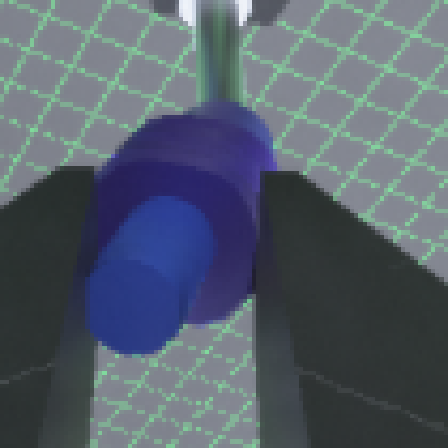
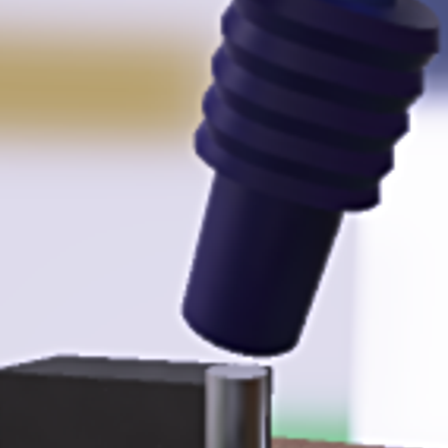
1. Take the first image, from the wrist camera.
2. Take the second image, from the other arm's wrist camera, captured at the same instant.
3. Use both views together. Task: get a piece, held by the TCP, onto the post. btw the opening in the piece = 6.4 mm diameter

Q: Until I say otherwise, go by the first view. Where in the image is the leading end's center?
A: [222, 150]
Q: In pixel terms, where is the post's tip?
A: [223, 122]
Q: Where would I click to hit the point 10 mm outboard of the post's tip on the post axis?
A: [227, 176]
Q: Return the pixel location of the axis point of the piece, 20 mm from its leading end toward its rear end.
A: [188, 209]
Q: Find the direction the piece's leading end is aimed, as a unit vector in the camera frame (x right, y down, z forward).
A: [0.23, -0.16, 0.96]
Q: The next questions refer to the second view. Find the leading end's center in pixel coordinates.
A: [240, 324]
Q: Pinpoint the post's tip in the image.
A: [237, 370]
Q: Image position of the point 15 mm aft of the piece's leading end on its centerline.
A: [286, 172]
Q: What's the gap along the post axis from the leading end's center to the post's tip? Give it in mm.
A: 4.3 mm
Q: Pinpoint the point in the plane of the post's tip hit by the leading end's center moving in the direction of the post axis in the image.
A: [239, 368]
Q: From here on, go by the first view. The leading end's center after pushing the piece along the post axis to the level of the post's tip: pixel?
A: [220, 128]
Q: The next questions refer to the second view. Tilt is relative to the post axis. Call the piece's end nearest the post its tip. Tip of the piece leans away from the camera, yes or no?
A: Yes
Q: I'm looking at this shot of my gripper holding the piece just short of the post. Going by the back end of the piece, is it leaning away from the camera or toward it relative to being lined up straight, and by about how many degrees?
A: Toward the camera, 19°
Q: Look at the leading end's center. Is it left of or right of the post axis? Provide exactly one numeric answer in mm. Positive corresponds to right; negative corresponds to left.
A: 0.2
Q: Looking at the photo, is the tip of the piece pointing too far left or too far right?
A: It's pointing too far left.
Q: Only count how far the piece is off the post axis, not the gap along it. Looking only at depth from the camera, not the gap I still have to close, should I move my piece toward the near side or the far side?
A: Toward the near side.
